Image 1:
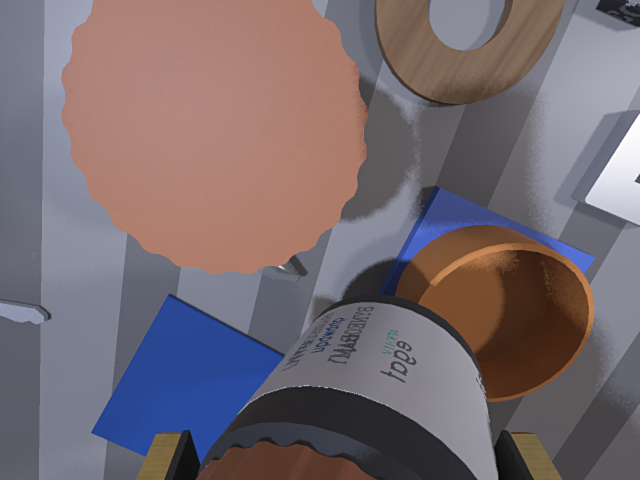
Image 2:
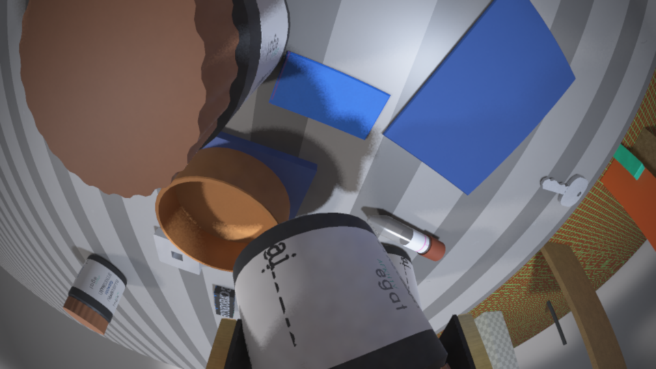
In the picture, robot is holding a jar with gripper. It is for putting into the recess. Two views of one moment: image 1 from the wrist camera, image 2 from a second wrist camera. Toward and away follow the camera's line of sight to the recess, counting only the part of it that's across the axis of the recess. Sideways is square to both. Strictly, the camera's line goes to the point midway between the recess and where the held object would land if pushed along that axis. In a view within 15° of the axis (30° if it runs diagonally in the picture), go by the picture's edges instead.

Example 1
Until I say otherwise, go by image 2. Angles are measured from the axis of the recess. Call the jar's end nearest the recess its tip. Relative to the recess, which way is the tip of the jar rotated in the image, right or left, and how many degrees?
Left, 21 degrees
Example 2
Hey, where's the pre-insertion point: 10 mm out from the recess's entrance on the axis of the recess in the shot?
(208, 253)
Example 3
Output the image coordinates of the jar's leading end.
(305, 260)
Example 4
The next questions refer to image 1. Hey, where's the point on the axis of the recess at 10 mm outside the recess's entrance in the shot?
(519, 351)
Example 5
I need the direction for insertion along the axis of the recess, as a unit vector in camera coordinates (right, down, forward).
[0.00, -0.31, 0.95]
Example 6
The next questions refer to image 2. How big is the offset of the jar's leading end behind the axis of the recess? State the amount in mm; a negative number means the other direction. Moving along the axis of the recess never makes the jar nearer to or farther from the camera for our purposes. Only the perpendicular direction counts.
-17.4
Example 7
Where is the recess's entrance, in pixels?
(215, 233)
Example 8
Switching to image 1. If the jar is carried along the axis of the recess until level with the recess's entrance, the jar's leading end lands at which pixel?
(376, 342)
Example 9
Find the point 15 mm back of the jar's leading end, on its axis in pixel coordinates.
(373, 413)
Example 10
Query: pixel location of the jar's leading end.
(385, 373)
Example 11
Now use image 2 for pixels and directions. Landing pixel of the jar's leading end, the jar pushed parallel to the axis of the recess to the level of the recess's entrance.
(307, 229)
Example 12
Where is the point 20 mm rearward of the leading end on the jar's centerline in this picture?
(326, 315)
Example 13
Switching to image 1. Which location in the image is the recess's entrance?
(500, 330)
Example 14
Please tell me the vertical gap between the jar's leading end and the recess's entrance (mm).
13.9 mm
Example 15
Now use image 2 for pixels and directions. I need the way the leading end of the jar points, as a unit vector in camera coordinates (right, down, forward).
[-0.36, -0.63, 0.69]
